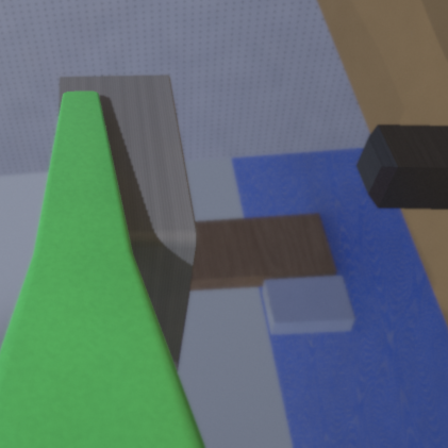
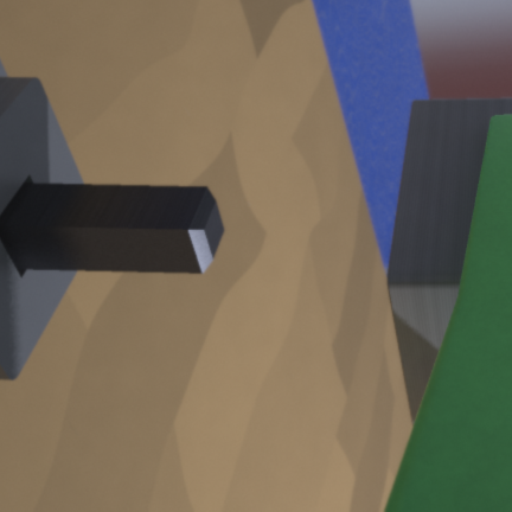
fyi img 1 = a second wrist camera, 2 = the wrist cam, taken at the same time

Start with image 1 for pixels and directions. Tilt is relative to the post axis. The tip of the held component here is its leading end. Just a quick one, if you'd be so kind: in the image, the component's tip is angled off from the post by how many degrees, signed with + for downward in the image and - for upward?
-2°

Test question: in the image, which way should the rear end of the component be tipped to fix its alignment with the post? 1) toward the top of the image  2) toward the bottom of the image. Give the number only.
1

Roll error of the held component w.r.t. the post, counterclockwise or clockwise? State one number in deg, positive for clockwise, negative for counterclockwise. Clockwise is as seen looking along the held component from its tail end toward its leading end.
-2

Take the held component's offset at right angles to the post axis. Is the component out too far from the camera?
No

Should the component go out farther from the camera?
Yes

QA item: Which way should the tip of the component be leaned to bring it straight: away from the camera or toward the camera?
The tip should be leaned 2° away from the camera.

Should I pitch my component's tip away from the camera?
Yes.
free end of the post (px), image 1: (368, 166)
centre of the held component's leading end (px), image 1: (172, 224)
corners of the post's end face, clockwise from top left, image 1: (368, 137), (381, 166), (368, 194), (355, 165)
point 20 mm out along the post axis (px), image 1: (266, 164)
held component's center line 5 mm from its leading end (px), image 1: (146, 225)
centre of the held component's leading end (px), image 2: (413, 264)
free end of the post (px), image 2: (214, 230)
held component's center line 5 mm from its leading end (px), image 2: (442, 264)
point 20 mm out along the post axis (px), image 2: (319, 232)
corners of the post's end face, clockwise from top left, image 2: (216, 200), (224, 230), (213, 259), (203, 230)
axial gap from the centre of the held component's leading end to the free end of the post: 39.2 mm
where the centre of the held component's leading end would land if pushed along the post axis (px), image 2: (189, 259)
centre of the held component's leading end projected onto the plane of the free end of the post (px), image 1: (380, 229)

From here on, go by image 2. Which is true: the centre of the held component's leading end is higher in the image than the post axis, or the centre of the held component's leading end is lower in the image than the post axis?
lower

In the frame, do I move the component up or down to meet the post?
up

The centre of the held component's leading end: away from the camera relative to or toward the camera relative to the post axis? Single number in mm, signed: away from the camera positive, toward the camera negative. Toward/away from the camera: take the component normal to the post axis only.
-11.8

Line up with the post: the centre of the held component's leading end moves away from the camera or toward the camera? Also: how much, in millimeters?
away, 11.8 mm
